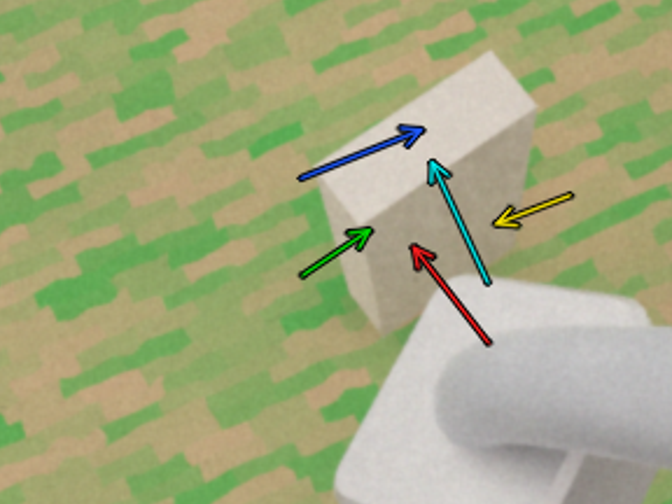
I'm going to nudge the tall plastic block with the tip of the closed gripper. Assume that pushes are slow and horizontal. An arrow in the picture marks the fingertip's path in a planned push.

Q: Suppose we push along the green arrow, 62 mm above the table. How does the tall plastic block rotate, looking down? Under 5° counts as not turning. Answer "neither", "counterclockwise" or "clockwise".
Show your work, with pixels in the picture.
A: The push goes from (302, 275) to (369, 230).
In the picture, it goes mostly right.
The center of mass is at (429, 213). Projected to the push's height, it's at (428, 190).
The push's line passes through the center of mass.
Pushing right, through the center of mass, slides it with almost no turn.
Answer: neither
